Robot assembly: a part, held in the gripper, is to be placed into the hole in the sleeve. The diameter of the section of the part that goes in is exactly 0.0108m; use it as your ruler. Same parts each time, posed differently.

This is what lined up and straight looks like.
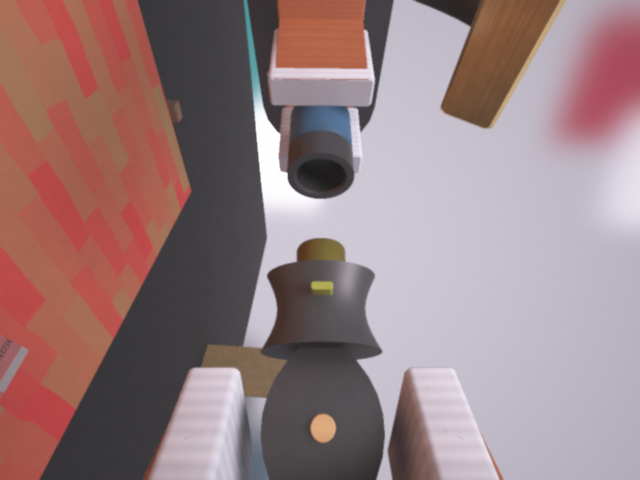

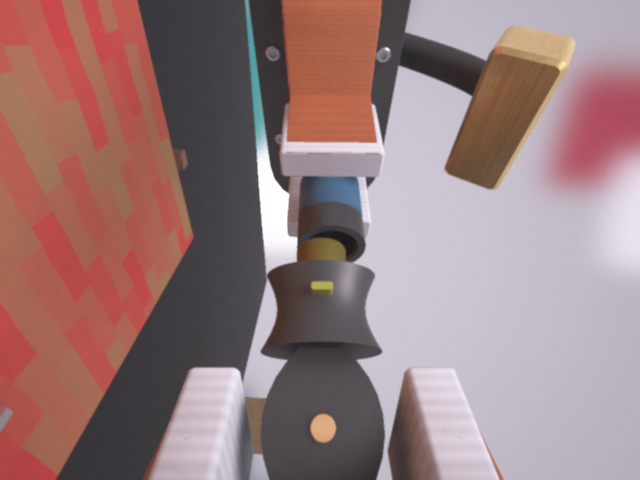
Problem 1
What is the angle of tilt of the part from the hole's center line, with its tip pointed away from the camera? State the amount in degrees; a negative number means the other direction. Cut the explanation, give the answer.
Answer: -7.2

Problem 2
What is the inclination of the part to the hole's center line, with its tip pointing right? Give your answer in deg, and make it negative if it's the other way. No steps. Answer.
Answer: 0.2

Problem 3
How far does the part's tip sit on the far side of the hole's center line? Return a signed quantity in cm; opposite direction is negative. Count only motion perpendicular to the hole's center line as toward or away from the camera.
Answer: -0.73

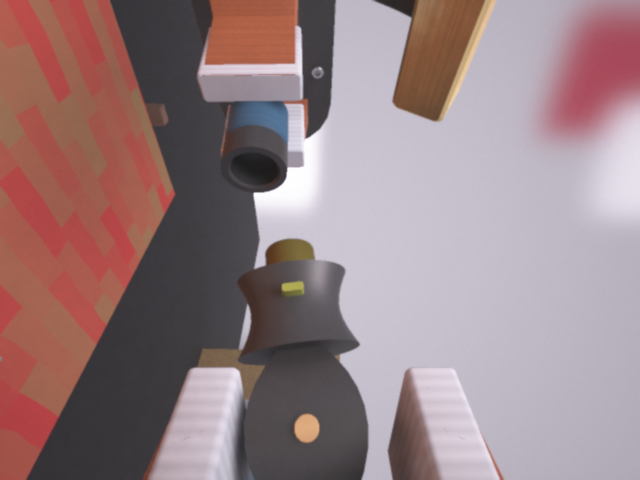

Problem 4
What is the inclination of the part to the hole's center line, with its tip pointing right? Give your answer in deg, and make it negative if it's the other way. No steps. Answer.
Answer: -5.5

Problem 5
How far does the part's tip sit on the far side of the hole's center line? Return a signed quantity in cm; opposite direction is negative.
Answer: -0.21

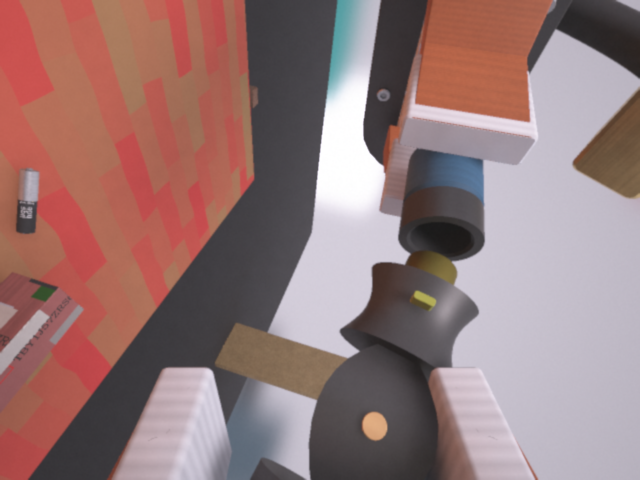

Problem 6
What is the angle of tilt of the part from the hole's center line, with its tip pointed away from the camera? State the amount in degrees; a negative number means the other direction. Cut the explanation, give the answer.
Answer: 3.7

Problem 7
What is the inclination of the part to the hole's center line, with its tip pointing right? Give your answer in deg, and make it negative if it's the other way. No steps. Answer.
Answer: 14.1

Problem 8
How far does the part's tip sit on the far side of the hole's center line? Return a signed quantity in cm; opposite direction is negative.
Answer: 0.40

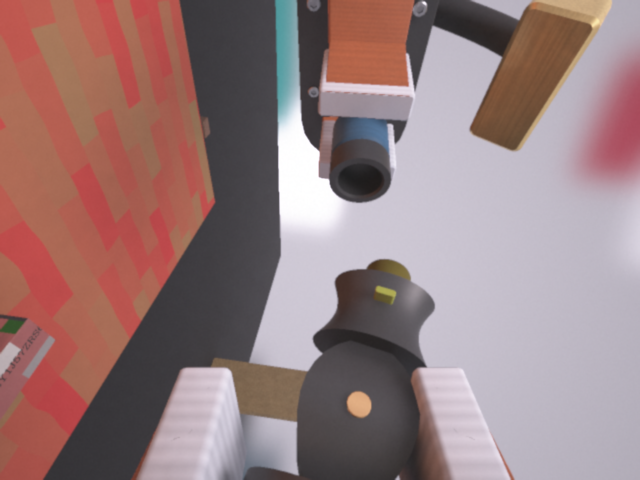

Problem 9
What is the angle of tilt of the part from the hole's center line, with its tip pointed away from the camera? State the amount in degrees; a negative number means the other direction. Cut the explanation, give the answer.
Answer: 13.3

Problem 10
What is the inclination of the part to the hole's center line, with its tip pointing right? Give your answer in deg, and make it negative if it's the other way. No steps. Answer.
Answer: 12.4

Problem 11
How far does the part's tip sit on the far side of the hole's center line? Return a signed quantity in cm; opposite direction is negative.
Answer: 0.45

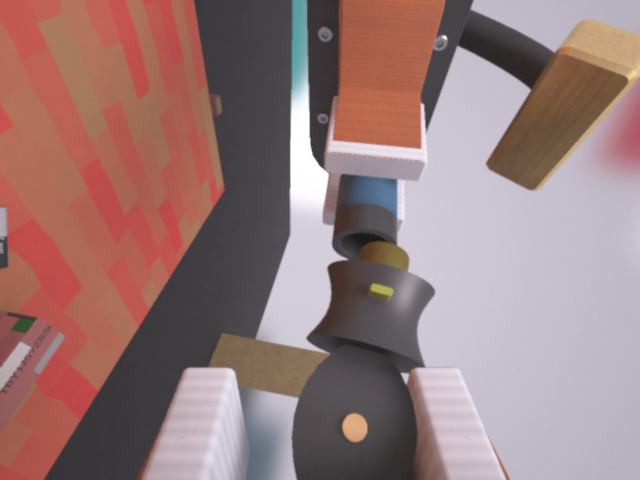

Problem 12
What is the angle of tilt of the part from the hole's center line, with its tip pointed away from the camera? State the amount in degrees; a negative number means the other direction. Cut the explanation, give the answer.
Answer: 1.0

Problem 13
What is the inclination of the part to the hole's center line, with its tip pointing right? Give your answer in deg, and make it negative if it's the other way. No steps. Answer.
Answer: 8.6

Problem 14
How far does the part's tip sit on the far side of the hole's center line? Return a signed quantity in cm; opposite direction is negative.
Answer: -1.16

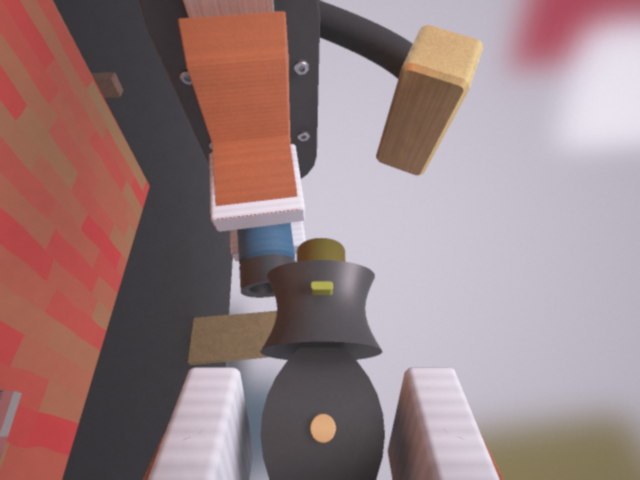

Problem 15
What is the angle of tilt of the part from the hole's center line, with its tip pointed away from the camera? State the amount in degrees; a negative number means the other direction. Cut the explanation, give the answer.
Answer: 7.5

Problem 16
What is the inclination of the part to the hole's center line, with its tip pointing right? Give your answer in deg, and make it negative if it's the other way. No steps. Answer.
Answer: 8.7

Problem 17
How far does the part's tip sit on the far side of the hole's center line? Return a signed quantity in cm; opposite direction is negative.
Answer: -2.90

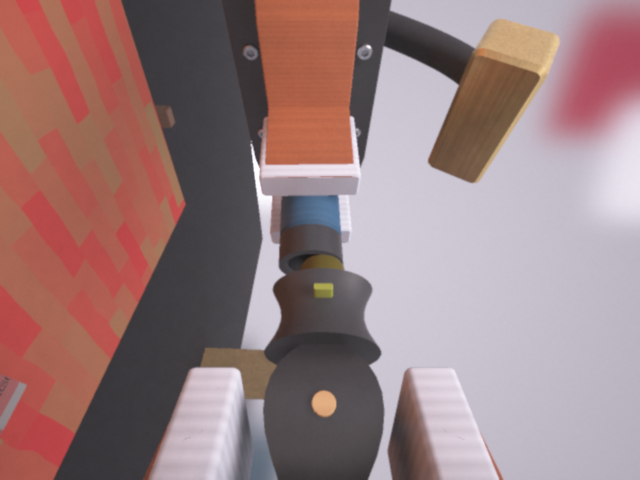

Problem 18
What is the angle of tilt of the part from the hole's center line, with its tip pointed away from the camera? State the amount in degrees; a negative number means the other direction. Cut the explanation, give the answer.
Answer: 15.8

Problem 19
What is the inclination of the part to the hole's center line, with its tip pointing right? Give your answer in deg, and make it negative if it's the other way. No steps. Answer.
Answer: 1.6

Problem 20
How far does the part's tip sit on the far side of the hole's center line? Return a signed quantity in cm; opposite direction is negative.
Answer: -0.64
